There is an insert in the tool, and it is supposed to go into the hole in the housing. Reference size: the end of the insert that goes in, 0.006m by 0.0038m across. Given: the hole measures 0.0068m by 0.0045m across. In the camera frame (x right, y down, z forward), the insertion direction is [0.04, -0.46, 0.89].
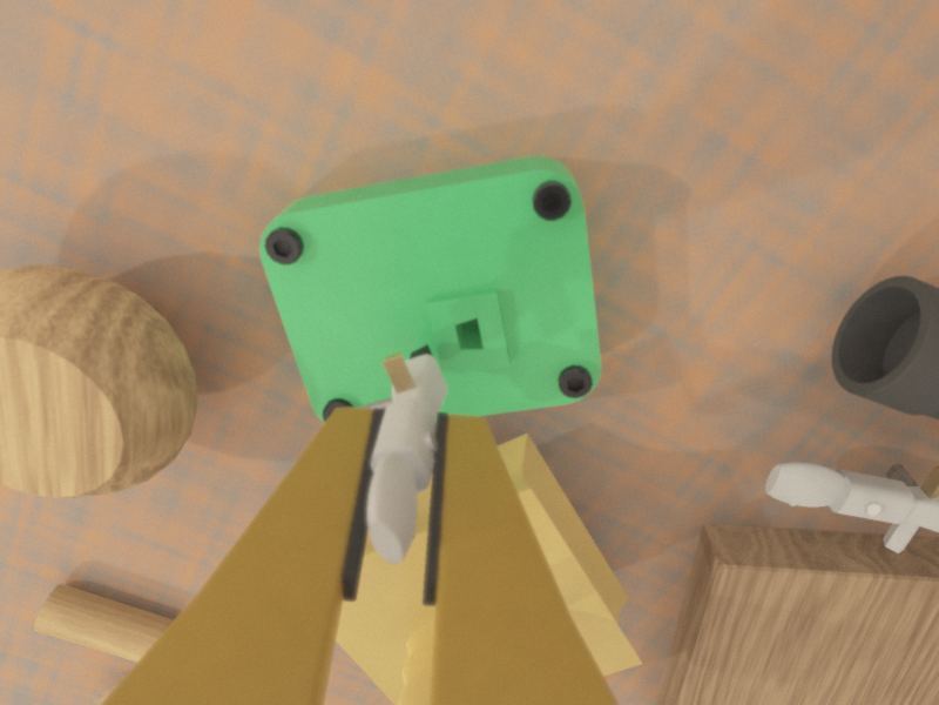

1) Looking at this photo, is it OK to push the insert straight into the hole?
Not yet. Twist the insert 10 deg clockwise, as seen from its back end. Shift the insert 7.7 mm to the right and 5.8 mm nearer to the camera. Then guide it straight in.
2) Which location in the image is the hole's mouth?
(469, 335)
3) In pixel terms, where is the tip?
(424, 359)
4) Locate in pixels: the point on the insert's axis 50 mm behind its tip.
(386, 541)
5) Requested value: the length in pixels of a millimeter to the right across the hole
5.2
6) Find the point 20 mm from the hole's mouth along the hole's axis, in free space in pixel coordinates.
(463, 389)
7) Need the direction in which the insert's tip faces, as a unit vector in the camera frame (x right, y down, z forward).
[0.03, -0.45, 0.89]
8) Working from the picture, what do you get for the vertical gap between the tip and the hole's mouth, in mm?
1.7 mm
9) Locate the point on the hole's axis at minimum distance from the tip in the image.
(468, 339)
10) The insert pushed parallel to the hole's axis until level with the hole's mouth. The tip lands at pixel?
(425, 355)
